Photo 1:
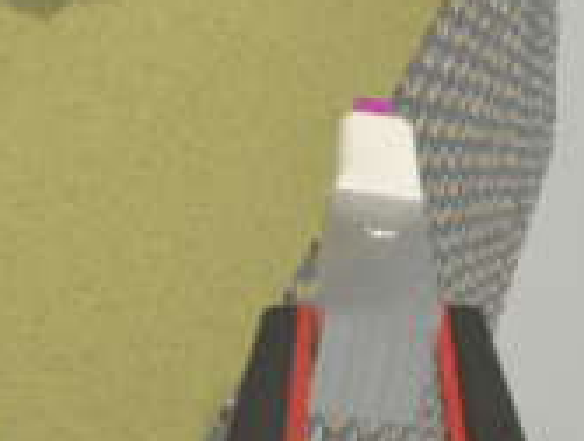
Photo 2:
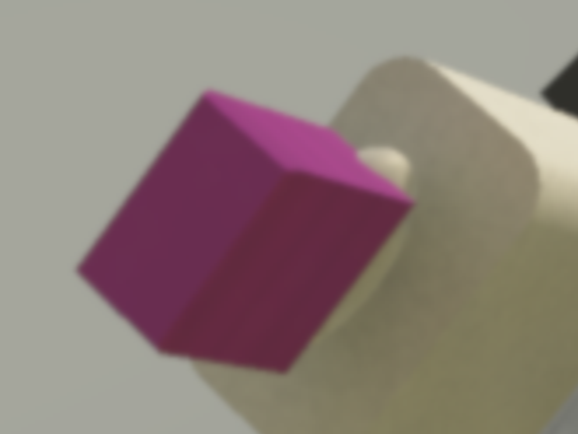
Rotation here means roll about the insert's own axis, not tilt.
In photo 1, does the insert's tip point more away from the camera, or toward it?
away

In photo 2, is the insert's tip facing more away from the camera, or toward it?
toward

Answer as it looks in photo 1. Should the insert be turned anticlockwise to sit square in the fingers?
yes

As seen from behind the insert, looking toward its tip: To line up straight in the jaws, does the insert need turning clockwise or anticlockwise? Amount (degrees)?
anticlockwise, 9.0°

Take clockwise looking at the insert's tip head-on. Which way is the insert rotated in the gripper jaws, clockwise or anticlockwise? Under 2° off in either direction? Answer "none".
anticlockwise
